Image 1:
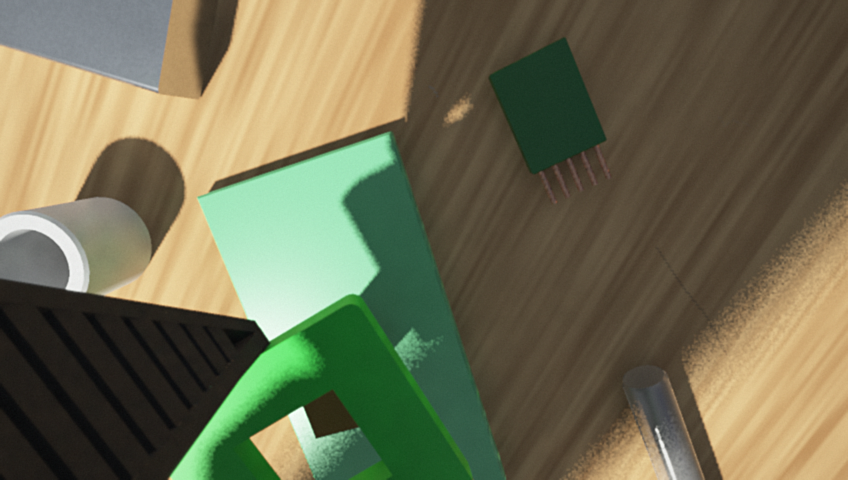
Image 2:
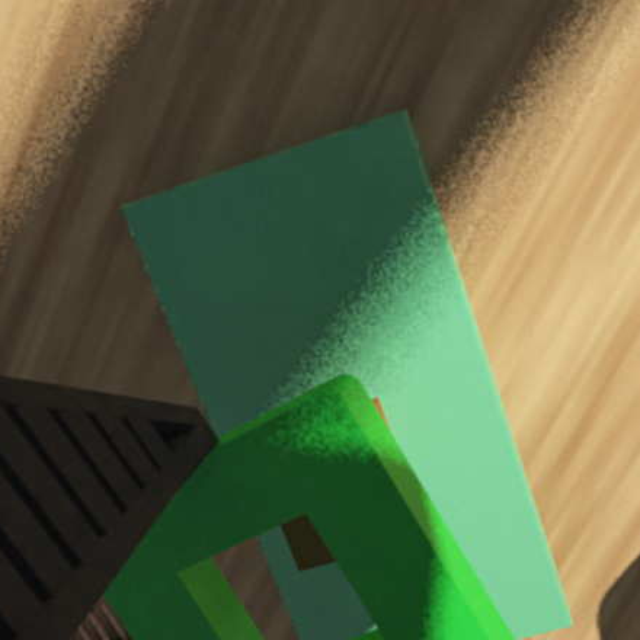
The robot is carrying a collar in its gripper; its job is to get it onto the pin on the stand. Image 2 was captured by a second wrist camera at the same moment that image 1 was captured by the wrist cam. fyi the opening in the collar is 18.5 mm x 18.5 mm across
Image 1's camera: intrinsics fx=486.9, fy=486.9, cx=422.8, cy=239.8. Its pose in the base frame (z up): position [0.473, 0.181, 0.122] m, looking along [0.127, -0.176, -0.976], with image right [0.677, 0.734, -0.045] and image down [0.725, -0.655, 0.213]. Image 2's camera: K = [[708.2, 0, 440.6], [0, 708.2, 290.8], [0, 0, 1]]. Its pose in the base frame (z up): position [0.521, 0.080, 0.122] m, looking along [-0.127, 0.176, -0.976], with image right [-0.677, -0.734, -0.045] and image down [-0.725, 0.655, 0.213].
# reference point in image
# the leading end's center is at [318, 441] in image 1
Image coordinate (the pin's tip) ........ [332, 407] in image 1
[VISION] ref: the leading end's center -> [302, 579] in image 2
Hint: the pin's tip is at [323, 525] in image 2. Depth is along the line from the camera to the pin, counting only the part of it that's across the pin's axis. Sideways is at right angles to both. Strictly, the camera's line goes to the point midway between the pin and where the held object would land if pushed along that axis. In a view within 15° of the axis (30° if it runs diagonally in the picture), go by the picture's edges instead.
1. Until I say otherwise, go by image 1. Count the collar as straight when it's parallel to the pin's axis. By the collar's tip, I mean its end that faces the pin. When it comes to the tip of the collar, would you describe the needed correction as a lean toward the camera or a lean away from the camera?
Toward
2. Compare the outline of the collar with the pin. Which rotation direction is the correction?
Clockwise
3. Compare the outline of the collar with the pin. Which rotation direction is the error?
Counterclockwise
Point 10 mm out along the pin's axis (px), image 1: [319, 438]
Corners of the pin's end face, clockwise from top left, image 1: [295, 390], [349, 374], [368, 424], [315, 439]
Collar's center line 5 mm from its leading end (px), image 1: [315, 459]
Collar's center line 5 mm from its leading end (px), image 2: [285, 607]
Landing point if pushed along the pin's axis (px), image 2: [322, 528]
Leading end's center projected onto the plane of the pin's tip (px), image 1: [333, 405]
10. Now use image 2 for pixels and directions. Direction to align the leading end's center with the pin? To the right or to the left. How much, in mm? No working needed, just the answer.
0.0 mm
